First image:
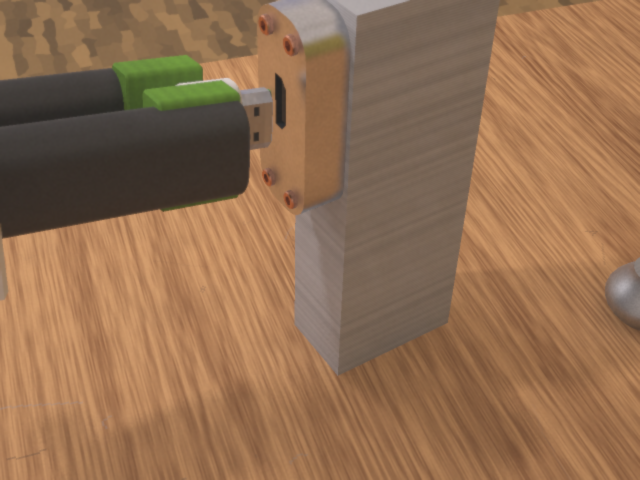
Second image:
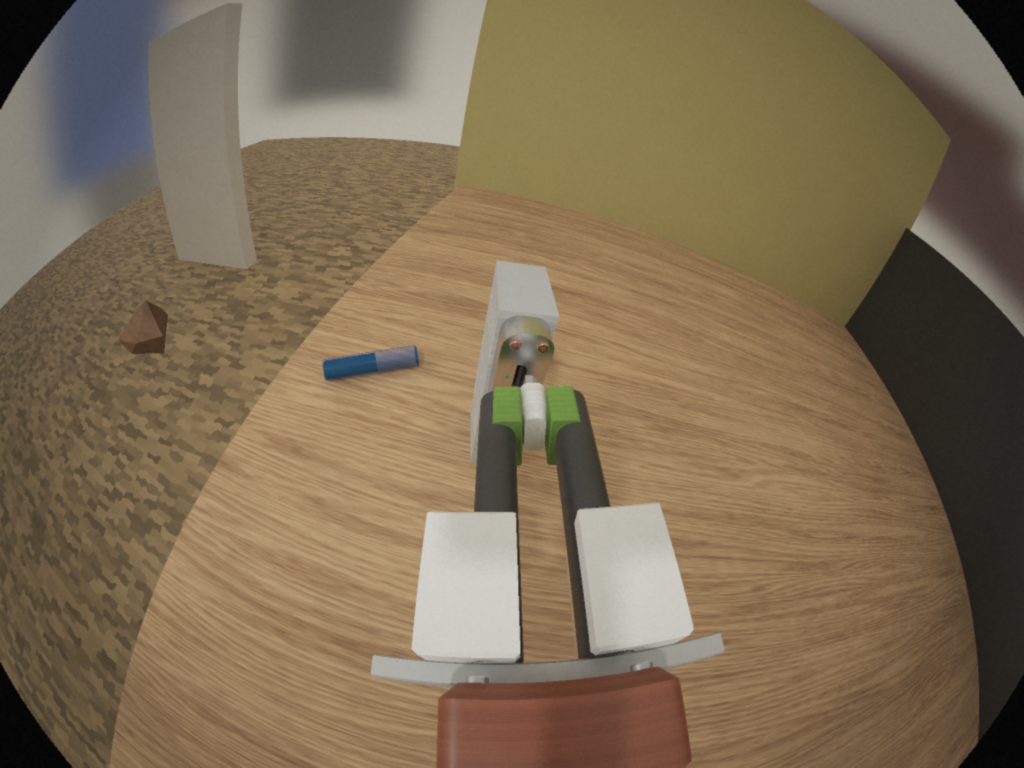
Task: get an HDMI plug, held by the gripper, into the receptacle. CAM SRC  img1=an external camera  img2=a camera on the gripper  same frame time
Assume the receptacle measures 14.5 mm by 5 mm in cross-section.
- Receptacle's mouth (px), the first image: [280, 103]
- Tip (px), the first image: [268, 118]
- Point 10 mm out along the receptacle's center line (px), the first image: [244, 115]
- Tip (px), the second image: [530, 388]
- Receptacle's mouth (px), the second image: [519, 377]
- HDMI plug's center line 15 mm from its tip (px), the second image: [532, 412]
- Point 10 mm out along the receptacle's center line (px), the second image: [521, 394]
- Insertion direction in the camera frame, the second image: [-0.07, -0.74, 0.67]
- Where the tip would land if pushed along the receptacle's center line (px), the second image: [529, 378]
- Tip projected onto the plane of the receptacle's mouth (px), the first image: [289, 111]

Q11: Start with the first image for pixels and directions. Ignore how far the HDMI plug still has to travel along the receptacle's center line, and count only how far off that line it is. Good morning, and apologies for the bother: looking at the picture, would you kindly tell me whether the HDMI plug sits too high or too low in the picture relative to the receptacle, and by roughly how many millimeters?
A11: Too low, by 2.6 mm

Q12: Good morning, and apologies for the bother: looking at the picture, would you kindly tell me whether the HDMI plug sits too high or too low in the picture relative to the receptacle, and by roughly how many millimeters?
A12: Too low, by 2.6 mm

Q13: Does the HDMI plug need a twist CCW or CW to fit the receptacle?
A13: It needs an 11° twist CW.

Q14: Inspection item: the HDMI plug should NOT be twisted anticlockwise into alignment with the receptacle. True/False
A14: True

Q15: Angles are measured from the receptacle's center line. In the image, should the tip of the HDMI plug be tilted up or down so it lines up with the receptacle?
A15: up

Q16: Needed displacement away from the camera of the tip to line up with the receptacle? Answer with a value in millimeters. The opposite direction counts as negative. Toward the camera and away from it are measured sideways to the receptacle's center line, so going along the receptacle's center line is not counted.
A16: 3.4
